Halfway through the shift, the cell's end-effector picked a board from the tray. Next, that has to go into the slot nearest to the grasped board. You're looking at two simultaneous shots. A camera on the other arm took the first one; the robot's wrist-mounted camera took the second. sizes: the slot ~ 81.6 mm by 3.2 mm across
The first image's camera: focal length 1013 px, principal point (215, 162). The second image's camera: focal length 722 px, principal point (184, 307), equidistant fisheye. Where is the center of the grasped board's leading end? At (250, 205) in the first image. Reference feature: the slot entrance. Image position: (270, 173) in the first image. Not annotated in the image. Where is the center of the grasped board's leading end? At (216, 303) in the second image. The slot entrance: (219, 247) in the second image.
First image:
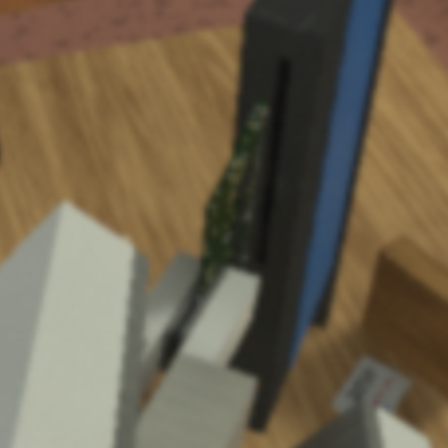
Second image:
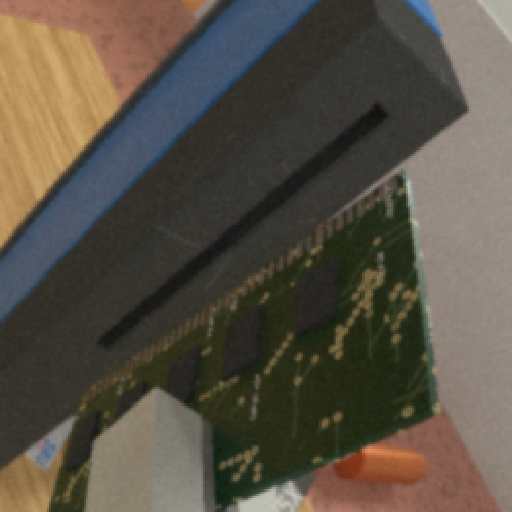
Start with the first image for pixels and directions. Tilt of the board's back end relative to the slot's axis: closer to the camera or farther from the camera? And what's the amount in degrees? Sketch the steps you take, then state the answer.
If it were straight, the board would be seen about 47° from end-on
It's seen about 48° from end-on
Its back end leans 48 - 47 = 1° farther from the camera, so its leading end points closer to the camera
=> Farther, 1°

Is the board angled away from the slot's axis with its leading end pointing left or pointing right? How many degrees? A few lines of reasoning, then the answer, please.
Leading end at (250, 205)
20 mm back along its center line: (226, 256)
If it were straight, that would be at (225, 255)
The difference has a component of 1.4 px right
At about 3.81 px/mm, that's 1.4 / 3.81 = 0.4 mm
Its back end leans asin(0.4 / 20) = 1° that way, so its leading end points left
=> Left, 1°

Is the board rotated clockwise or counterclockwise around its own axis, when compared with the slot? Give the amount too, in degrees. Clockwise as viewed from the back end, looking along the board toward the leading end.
Clockwise, 2°

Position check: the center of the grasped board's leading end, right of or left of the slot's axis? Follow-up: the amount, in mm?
Left, 1.0 mm

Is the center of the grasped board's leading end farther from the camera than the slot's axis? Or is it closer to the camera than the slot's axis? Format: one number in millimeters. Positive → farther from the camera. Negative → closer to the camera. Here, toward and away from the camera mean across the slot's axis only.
-2.3

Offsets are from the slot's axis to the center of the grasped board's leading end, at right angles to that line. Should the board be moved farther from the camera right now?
Yes

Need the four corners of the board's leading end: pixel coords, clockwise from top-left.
(261, 101), (267, 102), (240, 291), (235, 289)

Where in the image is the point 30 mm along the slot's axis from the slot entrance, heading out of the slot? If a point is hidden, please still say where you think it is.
(235, 243)

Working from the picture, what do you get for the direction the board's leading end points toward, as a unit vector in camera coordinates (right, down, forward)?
[0.34, -0.65, 0.68]

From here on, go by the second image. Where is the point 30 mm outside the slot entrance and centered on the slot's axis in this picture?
(199, 368)

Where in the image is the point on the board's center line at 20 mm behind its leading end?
(200, 399)

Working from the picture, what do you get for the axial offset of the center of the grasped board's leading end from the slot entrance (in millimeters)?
17.4 mm

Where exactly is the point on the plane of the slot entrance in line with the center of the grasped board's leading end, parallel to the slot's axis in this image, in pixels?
(226, 239)

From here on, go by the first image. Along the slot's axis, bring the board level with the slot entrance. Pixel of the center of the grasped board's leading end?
(269, 166)

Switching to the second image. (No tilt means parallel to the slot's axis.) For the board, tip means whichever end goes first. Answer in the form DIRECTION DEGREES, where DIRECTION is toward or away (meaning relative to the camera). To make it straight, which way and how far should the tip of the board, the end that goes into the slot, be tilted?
away 2

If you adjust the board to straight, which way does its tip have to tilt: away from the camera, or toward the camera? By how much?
Away from the camera, 2 degrees

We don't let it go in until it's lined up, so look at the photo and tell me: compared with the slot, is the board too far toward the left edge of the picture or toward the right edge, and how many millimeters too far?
Toward the right edge, 1.0 mm

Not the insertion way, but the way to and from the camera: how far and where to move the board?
2.3 mm farther from the camera
